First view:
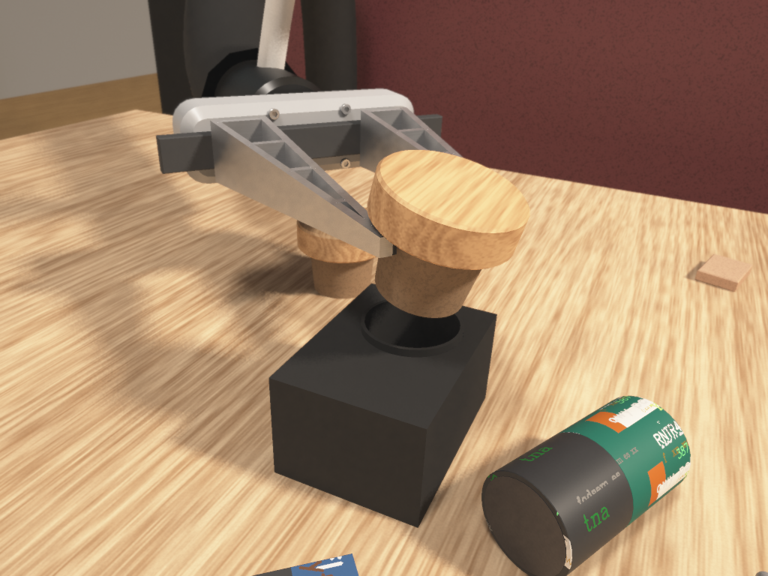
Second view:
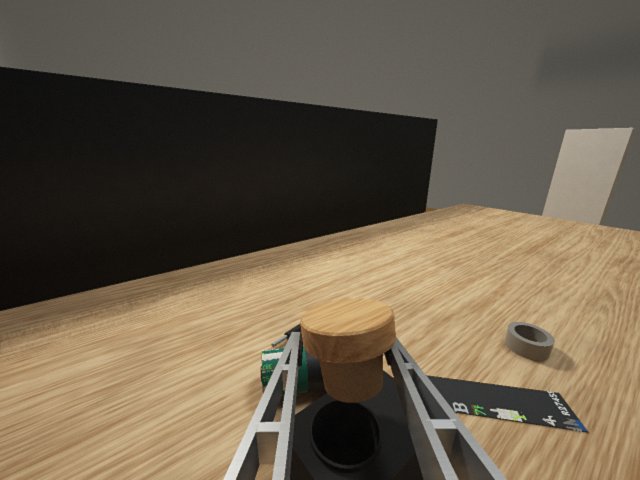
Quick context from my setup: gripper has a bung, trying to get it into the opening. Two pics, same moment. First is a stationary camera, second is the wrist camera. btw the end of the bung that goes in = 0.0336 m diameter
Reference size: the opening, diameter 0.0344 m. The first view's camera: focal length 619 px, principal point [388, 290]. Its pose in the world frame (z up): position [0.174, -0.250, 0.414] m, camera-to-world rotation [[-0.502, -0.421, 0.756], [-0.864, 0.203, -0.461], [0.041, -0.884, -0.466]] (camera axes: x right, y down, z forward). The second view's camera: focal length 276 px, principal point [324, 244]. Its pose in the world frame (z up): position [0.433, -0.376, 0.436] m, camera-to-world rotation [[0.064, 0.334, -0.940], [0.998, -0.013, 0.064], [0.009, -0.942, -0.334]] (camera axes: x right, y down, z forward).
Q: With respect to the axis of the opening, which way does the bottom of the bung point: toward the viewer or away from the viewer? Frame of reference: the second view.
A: toward
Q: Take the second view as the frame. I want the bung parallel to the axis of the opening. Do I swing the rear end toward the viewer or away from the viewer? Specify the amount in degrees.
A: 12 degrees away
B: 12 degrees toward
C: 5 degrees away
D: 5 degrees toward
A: B
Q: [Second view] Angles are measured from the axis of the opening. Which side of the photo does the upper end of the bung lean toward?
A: The left.
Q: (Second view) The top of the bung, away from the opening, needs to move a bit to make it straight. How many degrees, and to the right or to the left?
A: 8° to the right
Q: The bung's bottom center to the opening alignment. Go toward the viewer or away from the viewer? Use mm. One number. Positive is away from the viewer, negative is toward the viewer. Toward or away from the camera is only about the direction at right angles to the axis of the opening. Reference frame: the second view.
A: -10.9
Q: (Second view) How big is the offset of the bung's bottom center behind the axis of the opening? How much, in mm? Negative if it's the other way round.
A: 10.9
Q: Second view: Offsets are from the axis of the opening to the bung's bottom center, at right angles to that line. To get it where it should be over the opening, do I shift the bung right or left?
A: left
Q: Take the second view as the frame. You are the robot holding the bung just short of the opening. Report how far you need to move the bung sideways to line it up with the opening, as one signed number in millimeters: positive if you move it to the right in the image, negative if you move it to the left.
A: -2.9 mm
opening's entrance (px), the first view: [412, 321]
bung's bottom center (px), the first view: [419, 287]
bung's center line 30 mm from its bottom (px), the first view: [446, 209]
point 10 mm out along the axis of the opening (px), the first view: [414, 297]
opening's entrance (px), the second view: [345, 428]
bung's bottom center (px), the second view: [353, 382]
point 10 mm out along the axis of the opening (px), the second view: [346, 414]
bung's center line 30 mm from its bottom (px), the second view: [347, 328]
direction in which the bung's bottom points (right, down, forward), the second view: [0.11, 0.99, 0.12]
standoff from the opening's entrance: 19.6 mm
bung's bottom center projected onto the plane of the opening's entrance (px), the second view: [352, 410]
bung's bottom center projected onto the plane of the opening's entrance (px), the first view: [415, 338]
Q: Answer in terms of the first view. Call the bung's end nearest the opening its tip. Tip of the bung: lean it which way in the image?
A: Right
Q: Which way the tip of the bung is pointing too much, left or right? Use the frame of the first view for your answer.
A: It points too much to the left.
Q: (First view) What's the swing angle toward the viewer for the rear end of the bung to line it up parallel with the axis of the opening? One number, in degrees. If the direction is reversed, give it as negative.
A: -7
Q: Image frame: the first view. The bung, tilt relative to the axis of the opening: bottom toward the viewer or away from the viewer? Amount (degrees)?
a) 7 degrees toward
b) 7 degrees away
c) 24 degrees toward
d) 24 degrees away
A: b
